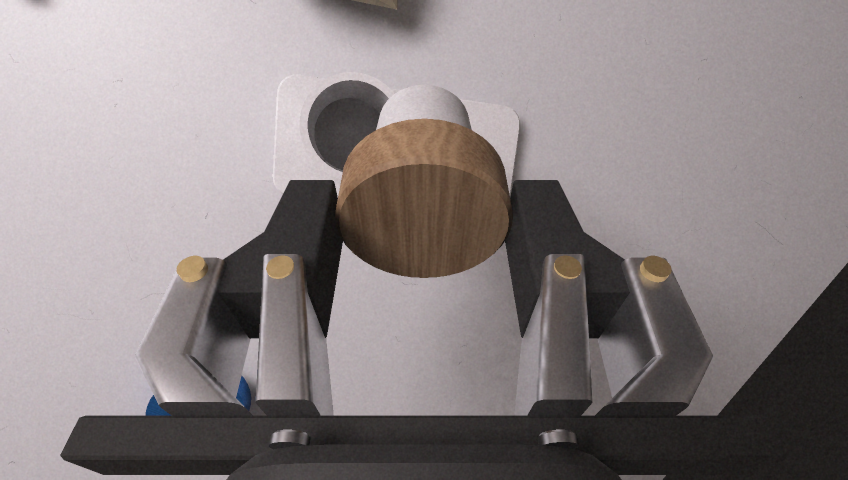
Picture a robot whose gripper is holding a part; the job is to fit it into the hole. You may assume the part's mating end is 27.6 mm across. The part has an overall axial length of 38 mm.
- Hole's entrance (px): [354, 128]
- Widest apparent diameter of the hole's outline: 95 px
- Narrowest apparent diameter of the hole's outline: 90 px
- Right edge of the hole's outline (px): [399, 128]
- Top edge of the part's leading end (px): [424, 84]
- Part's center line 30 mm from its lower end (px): [424, 203]
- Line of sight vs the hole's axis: 5°
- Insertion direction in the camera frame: [-0.20, -0.18, 0.96]
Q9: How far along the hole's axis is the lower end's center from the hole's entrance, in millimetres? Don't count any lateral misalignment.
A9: Can't tell exactly when looking along the axis: about 15 to 29 mm. A side view would settle it.
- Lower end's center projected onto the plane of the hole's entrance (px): [412, 131]
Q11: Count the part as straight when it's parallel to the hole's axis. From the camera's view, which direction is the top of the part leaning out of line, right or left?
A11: Left
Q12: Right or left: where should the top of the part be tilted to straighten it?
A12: right
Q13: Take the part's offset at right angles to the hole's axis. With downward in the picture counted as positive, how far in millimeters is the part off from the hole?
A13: +0.7 mm
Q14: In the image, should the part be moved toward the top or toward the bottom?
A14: Top
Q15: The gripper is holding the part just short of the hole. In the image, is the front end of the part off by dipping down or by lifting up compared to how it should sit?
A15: up
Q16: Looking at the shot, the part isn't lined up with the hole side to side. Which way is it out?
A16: Right
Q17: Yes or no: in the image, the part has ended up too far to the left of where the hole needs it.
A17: No
